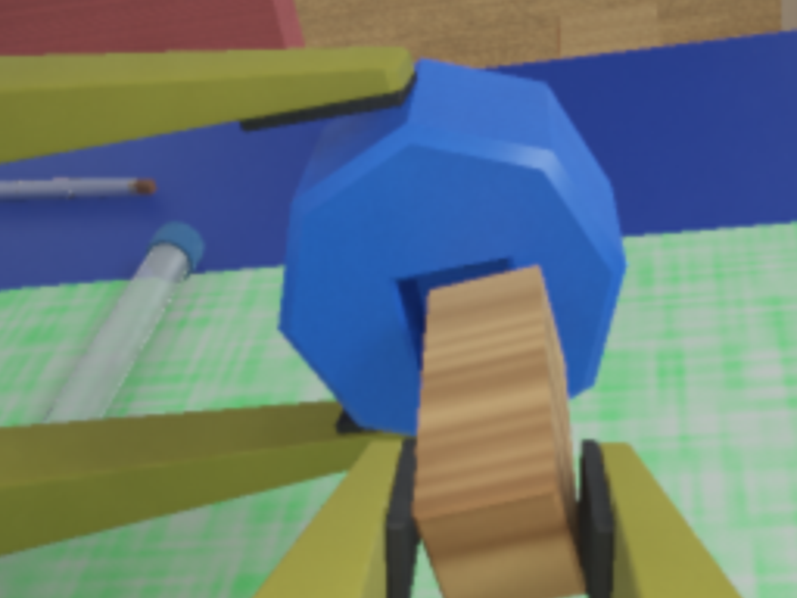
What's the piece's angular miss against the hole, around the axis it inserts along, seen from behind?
2.9 degrees counterclockwise

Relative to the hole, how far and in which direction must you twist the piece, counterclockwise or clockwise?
Twist it 2.9° clockwise.

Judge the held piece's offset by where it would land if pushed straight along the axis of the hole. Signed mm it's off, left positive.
-5 mm

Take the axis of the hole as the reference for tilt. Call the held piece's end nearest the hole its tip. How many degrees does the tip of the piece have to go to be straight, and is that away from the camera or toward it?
3.2°, away from the camera

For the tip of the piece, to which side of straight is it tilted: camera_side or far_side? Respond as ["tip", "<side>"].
["tip", "camera_side"]

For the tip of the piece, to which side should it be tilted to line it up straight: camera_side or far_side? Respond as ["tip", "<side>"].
["tip", "far_side"]

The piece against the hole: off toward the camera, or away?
toward the camera

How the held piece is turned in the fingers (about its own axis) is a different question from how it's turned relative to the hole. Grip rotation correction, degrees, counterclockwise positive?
-14.8°
